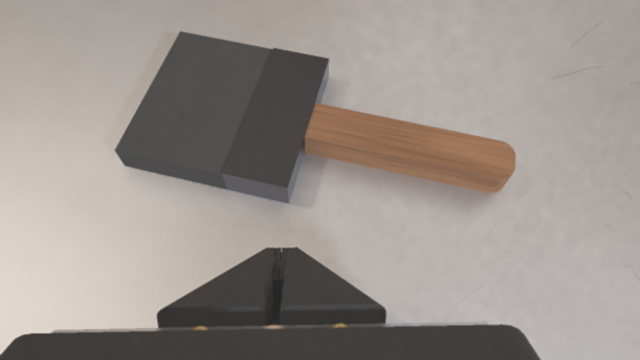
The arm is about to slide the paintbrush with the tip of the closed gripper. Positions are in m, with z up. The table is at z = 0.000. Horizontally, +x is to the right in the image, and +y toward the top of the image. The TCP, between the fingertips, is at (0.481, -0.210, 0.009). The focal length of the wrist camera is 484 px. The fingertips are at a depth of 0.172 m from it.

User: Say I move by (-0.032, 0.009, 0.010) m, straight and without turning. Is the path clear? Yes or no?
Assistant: Yes

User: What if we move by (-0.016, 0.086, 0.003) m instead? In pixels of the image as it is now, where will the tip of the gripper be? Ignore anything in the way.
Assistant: (252, 76)

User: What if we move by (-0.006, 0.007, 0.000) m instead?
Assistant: (267, 248)
